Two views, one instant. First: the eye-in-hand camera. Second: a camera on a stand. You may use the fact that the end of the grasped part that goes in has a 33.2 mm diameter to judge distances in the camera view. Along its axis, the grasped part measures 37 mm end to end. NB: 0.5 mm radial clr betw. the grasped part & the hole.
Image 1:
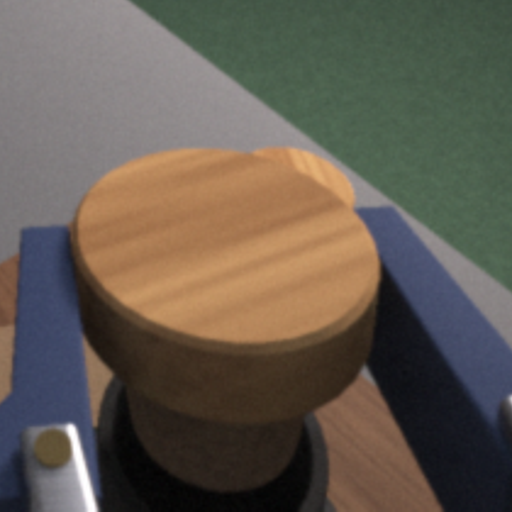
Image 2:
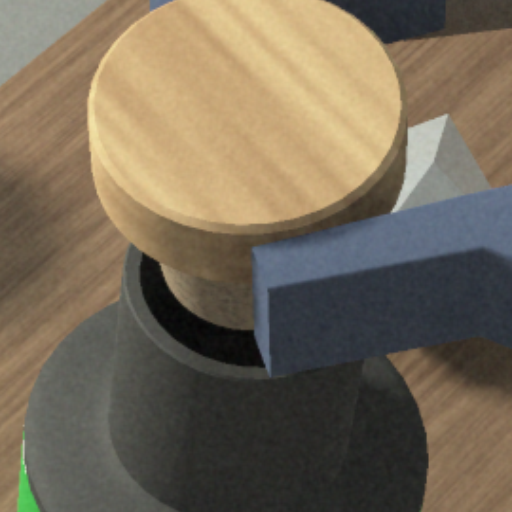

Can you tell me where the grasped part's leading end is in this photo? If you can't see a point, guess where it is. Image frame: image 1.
(212, 411)

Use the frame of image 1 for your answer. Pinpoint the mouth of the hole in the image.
(210, 433)

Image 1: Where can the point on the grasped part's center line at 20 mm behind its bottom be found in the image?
(216, 317)

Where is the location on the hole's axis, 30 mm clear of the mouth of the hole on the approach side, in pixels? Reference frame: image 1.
(223, 311)

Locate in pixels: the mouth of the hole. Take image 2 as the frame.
(249, 278)

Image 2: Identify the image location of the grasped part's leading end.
(252, 255)

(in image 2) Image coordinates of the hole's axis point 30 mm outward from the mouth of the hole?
(267, 152)

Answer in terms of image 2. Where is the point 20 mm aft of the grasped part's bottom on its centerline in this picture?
(249, 175)

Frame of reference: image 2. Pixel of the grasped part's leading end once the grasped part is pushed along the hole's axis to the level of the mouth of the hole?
(248, 278)

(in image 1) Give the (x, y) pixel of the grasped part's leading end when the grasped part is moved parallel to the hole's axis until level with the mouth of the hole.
(210, 433)

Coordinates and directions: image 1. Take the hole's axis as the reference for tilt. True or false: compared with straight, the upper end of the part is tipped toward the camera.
False

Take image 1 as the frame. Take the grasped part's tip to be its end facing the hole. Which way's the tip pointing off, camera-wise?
Toward the camera.

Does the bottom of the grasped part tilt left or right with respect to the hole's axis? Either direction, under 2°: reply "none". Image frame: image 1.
Right

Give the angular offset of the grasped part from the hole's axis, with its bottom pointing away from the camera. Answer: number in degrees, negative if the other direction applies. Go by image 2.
3.4

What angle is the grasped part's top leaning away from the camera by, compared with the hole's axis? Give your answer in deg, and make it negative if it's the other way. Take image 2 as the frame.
-3.4
